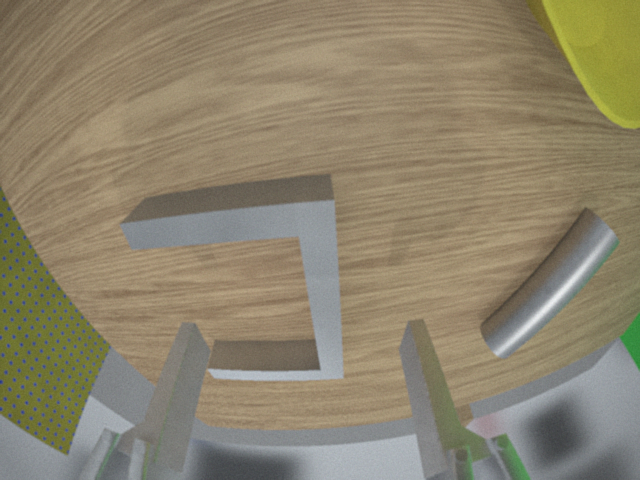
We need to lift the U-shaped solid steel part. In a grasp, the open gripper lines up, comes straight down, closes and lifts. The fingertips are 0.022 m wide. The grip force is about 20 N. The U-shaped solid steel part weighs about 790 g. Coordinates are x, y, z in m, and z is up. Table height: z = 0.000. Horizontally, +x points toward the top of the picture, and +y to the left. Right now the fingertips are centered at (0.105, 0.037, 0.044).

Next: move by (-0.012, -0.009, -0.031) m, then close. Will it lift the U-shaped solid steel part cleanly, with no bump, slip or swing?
Yes.

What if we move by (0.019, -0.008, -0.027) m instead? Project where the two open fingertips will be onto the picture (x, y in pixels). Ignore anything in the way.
(223, 268) and (413, 263)

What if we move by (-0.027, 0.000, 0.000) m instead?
(219, 367) and (391, 366)
